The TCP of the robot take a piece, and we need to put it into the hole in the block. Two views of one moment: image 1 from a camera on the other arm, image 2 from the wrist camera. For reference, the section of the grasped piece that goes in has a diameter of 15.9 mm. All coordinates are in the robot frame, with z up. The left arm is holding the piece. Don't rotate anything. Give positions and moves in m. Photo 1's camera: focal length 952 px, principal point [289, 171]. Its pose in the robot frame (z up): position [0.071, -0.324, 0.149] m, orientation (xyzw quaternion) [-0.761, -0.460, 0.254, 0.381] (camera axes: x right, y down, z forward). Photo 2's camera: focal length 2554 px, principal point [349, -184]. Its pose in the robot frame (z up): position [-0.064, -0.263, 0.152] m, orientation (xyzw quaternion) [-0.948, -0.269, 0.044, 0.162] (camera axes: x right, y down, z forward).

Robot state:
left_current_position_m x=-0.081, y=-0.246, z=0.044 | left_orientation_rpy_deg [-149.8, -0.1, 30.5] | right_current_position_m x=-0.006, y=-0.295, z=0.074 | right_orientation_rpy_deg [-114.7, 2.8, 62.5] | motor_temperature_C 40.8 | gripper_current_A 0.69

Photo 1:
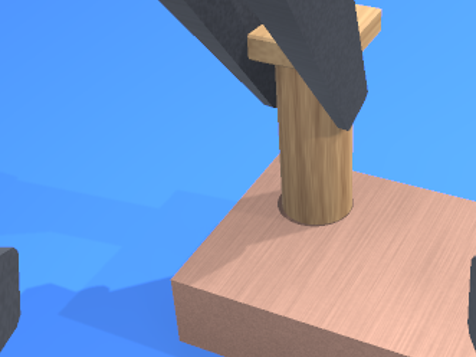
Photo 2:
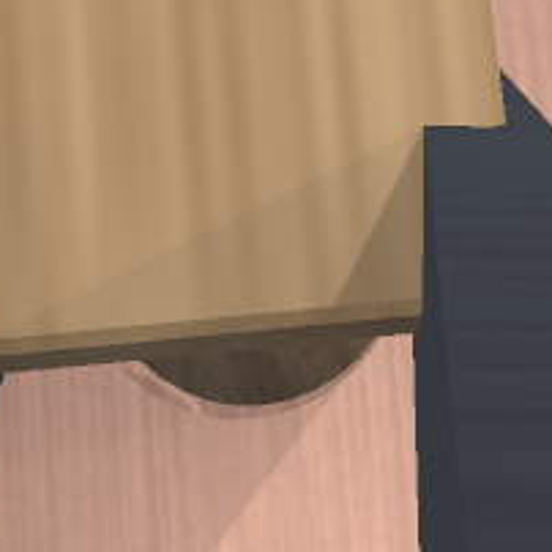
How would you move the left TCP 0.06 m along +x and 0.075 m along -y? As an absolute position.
x=-0.021, y=-0.321, z=0.044
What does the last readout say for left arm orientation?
[-149.8, -0.1, 30.5]
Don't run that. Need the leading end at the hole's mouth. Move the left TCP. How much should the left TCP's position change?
x=0.000, y=0.000, z=0.000
